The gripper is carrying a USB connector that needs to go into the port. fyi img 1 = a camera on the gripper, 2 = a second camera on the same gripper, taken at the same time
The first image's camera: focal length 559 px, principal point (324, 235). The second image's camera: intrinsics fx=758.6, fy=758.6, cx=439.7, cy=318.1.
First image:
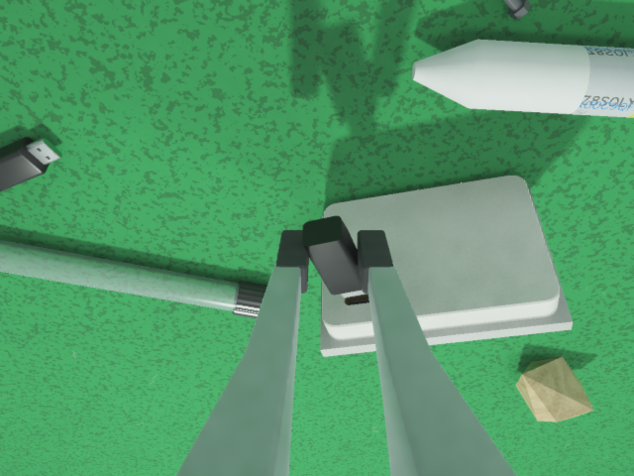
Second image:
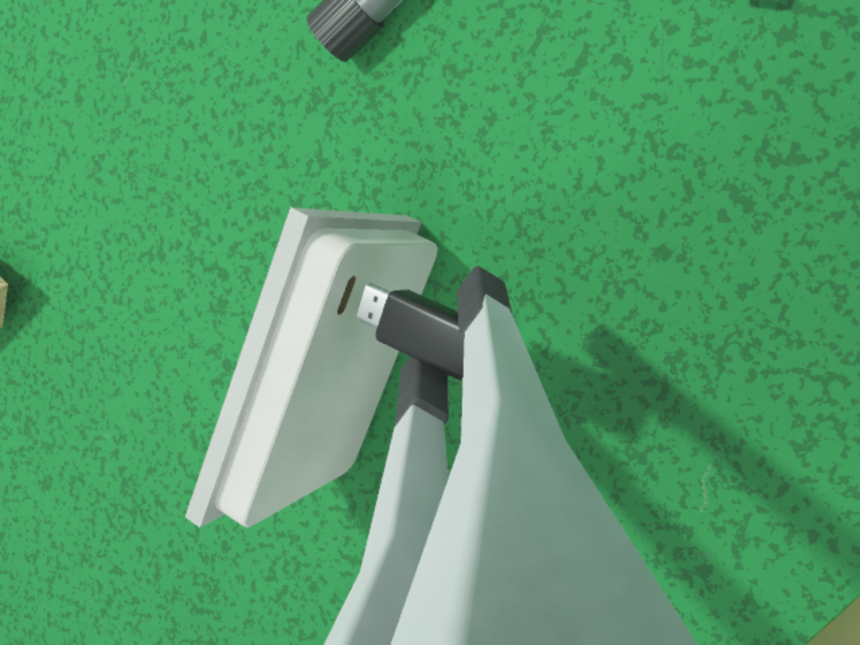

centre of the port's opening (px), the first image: (359, 299)
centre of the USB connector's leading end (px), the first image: (354, 292)
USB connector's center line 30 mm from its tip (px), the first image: (324, 235)
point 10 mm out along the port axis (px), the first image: (352, 280)
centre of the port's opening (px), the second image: (346, 295)
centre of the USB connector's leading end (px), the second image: (363, 300)
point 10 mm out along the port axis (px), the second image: (386, 316)
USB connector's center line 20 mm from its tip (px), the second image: (445, 339)
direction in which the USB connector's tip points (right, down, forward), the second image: [-0.84, -0.38, 0.39]
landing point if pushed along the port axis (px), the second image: (347, 292)
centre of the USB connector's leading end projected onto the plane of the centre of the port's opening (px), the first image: (356, 300)
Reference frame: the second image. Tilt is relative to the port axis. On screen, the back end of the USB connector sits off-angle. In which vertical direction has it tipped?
Up
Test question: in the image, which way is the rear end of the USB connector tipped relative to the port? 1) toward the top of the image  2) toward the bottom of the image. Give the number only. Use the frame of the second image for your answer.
1
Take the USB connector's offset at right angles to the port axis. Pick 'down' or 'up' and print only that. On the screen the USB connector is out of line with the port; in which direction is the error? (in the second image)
up
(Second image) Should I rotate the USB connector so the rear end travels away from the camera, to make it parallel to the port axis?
yes
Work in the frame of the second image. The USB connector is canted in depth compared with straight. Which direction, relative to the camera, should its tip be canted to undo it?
Toward the camera
